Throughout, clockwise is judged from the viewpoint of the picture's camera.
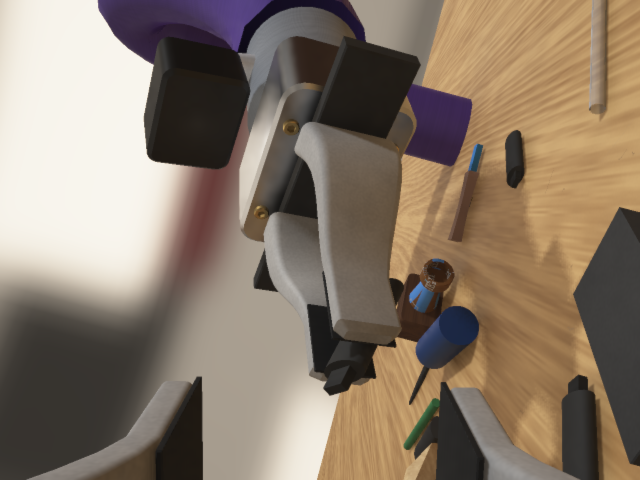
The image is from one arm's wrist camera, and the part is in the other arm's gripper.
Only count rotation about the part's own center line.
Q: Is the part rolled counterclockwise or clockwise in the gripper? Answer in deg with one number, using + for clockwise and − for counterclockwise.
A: 28.8
